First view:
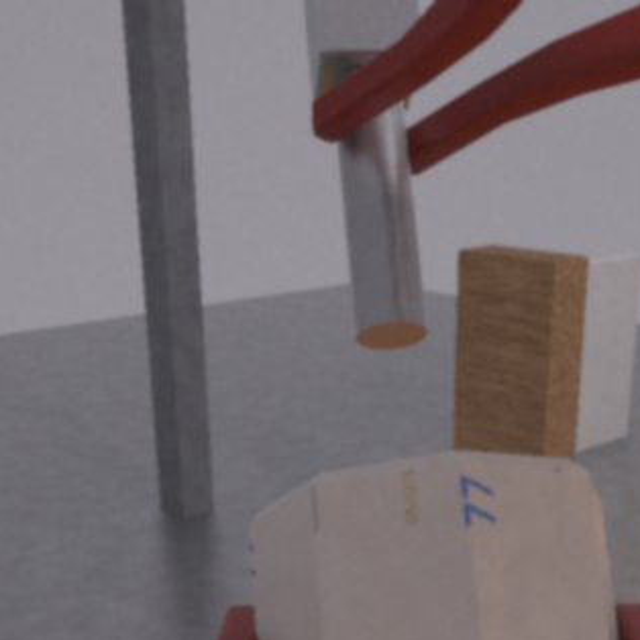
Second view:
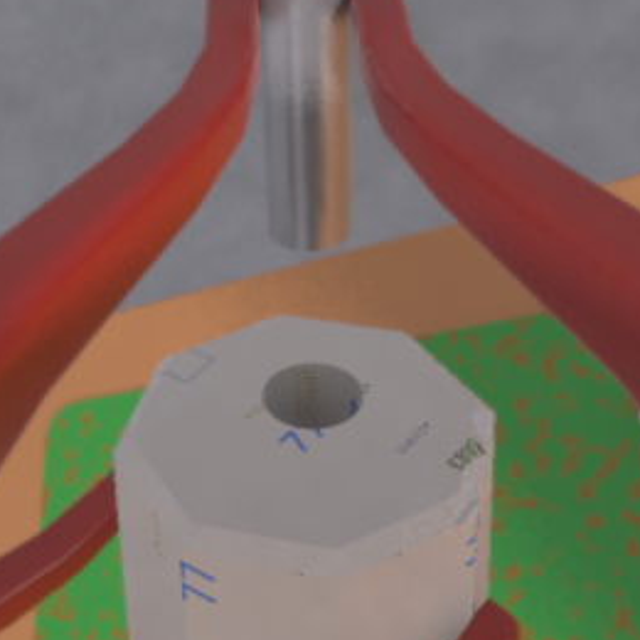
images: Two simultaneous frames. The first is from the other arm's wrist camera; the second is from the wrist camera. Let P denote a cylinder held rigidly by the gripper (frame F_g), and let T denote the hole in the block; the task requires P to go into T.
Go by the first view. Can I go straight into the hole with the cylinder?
Yes. It's lined up and straight, so push it straight in.

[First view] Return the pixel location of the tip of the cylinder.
(391, 336)

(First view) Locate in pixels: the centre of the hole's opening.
(408, 507)

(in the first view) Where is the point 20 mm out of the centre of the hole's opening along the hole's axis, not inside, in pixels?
(394, 360)

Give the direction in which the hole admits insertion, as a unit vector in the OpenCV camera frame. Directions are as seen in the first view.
[0.10, 0.98, -0.16]

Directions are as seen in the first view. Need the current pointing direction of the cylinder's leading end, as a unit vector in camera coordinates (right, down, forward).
[0.10, 0.98, -0.16]

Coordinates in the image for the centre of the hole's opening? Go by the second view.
(312, 395)

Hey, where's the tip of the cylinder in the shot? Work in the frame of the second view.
(309, 227)

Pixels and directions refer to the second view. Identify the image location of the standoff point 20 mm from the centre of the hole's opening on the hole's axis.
(309, 253)

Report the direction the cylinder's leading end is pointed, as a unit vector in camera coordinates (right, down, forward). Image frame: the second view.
[0.04, 0.92, 0.38]

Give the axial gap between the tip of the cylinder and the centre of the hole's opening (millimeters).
23.5

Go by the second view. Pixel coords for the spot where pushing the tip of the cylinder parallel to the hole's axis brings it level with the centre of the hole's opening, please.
(312, 395)

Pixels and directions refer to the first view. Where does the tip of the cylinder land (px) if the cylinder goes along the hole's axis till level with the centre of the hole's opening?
(408, 507)
